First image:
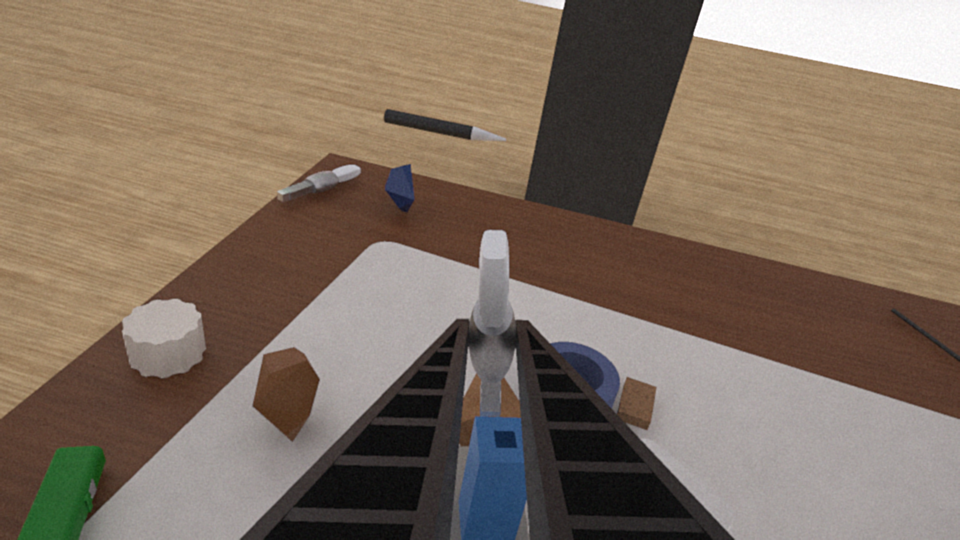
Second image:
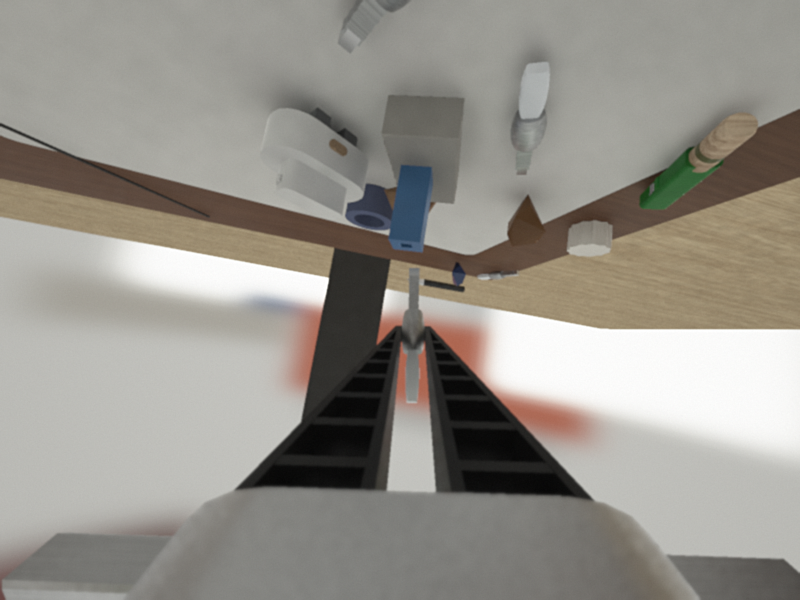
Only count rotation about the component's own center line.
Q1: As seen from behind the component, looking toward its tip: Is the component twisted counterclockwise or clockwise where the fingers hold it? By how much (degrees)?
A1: 0°
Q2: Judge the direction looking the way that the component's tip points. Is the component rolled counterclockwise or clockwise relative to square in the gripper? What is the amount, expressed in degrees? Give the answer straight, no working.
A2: 0°
